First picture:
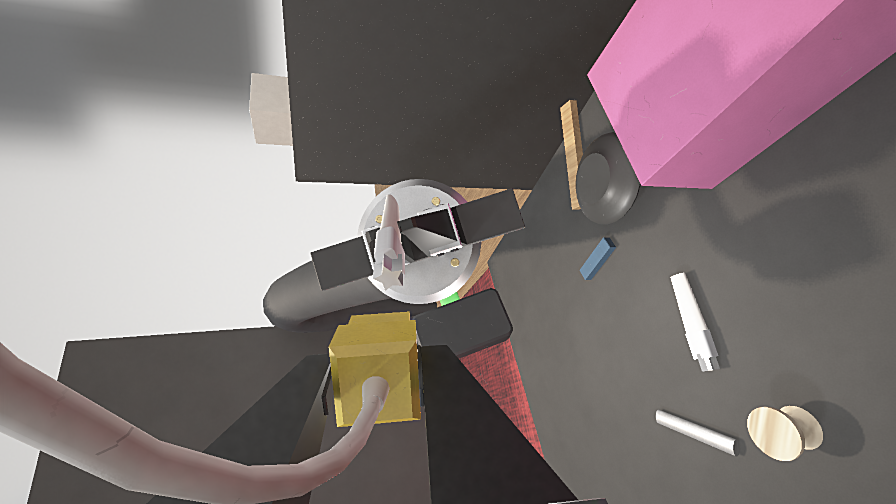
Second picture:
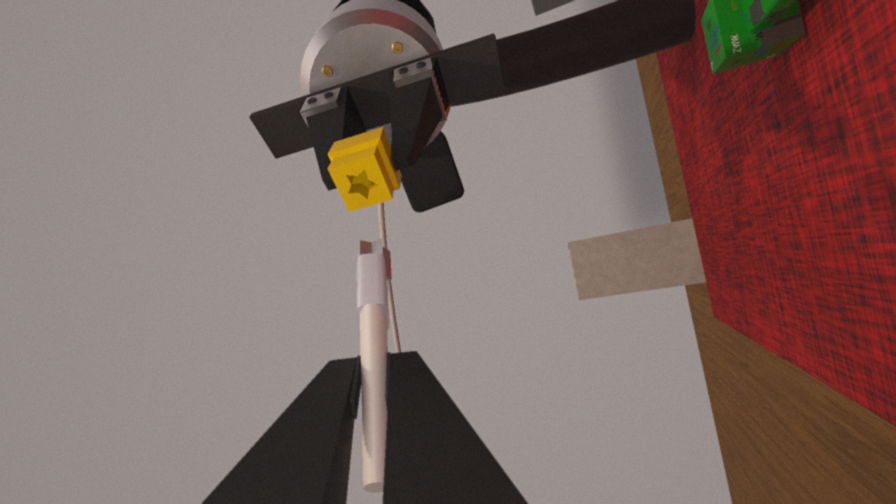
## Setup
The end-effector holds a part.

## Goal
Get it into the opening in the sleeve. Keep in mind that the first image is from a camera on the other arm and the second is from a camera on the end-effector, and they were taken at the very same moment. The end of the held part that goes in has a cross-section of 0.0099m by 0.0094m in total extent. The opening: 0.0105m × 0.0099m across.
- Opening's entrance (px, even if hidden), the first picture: (382, 341)
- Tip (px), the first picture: (389, 278)
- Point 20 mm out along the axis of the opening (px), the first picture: (386, 315)
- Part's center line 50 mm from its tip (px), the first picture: (392, 215)
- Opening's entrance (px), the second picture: (360, 184)
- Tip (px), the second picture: (372, 248)
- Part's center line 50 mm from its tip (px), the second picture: (375, 428)
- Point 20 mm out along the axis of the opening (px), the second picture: (351, 214)
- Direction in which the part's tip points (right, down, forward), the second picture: [-0.13, -0.77, 0.63]
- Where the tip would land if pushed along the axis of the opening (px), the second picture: (379, 214)
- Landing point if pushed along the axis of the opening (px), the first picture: (385, 298)

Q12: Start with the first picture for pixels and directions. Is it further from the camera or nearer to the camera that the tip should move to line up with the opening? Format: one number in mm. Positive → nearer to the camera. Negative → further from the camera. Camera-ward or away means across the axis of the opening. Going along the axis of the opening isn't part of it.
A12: -11.9

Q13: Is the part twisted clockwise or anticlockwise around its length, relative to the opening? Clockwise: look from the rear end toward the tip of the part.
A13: Clockwise

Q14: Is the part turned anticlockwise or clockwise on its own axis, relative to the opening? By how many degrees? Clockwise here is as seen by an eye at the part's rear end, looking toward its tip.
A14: Clockwise, 16°

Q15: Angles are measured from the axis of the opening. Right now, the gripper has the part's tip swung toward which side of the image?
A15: Right

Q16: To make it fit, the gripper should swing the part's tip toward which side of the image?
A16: Left

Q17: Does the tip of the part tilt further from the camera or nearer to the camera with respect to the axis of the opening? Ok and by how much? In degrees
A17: Further, 17°

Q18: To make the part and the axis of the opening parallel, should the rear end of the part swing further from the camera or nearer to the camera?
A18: Further
